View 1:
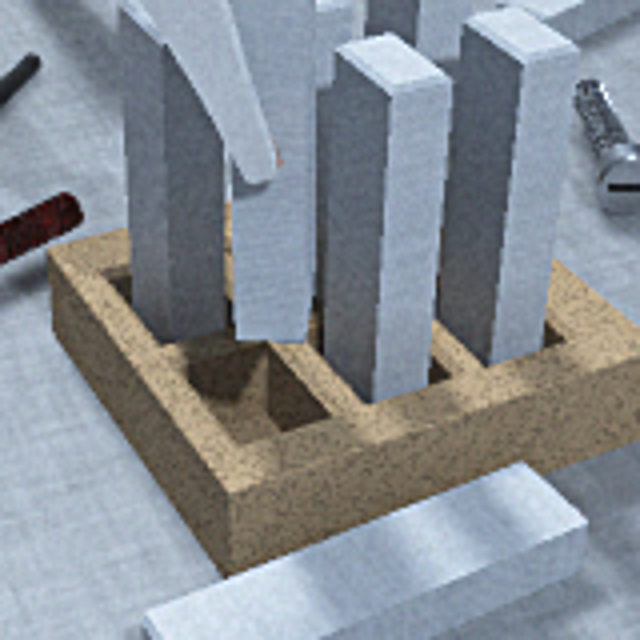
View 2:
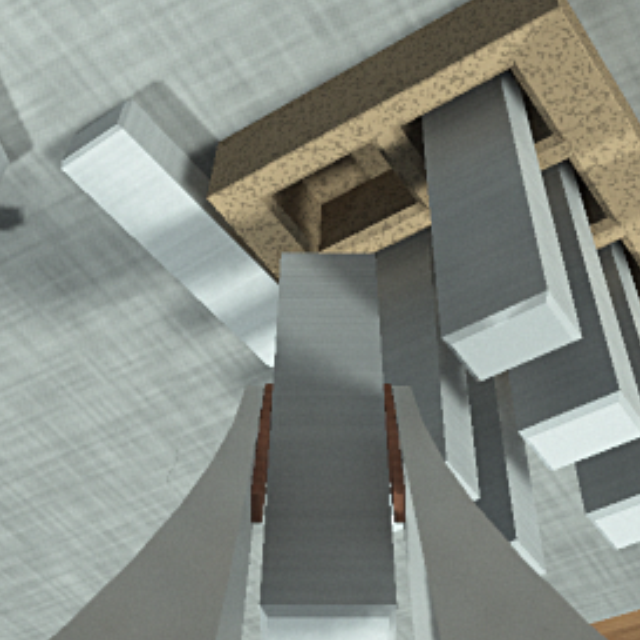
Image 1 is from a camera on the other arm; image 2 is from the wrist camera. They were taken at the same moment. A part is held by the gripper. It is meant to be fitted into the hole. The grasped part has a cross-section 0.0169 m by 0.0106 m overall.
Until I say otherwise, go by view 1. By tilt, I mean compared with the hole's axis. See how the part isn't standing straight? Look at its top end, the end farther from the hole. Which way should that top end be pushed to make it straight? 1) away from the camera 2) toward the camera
2
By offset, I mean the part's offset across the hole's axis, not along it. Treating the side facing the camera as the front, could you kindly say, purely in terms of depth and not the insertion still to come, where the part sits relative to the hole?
In front of it
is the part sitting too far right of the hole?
yes
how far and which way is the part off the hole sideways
3 mm right
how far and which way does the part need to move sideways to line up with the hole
3 mm left
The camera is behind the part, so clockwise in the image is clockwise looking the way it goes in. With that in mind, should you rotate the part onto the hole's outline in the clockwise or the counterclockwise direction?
Rotate it in the counterclockwise direction.
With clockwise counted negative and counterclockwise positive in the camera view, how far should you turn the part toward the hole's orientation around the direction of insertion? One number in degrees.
+34°
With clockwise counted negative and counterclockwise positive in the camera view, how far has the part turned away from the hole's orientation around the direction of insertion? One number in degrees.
-34°
